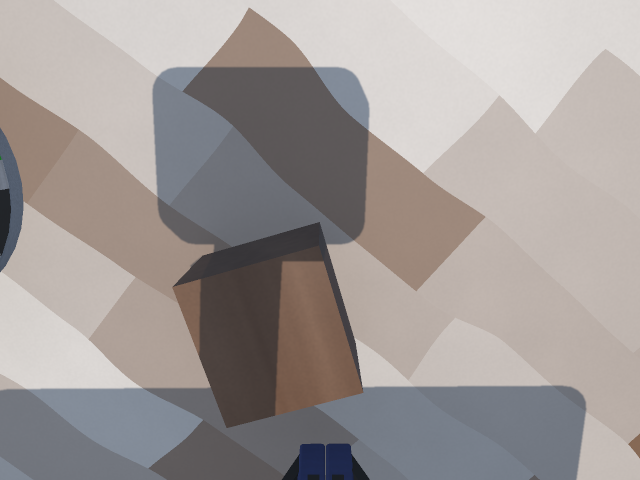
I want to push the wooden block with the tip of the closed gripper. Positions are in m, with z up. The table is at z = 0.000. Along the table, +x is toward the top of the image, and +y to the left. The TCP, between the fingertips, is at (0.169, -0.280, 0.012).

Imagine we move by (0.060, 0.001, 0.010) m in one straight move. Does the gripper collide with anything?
Yes.

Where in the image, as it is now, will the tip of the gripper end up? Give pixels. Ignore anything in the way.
(323, 248)

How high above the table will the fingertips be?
0.022 m
